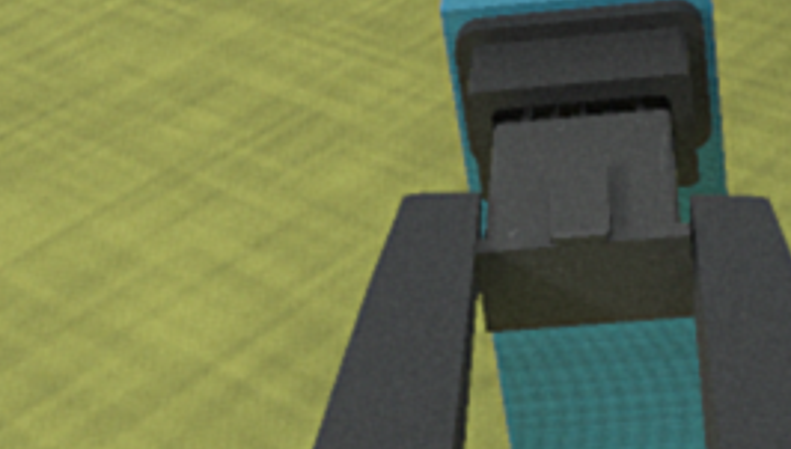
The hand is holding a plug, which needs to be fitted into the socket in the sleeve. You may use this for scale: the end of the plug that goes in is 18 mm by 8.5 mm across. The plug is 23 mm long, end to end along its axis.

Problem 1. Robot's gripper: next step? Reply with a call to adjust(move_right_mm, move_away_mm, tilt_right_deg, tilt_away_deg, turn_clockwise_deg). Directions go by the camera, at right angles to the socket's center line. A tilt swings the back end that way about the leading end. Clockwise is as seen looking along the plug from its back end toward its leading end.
adjust(-0.1, 0.3, 0, 0, 0)
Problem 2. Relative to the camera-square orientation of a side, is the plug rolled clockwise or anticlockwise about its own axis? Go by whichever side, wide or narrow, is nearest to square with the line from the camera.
anticlockwise
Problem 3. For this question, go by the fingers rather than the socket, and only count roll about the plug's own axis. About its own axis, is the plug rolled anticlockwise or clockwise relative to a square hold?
anticlockwise
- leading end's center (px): (585, 151)
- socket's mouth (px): (584, 140)
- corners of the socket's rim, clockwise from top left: (489, 109), (670, 93), (678, 169), (500, 185)
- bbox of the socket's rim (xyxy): [489, 93, 678, 185]
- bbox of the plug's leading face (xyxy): [493, 107, 676, 193]
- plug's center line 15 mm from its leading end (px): (585, 234)
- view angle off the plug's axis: 31 degrees
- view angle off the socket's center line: 31 degrees
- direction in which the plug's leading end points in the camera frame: [0.04, -0.45, 0.89]
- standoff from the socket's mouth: 3 mm
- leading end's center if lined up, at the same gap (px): (584, 153)
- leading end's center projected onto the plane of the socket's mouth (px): (585, 137)
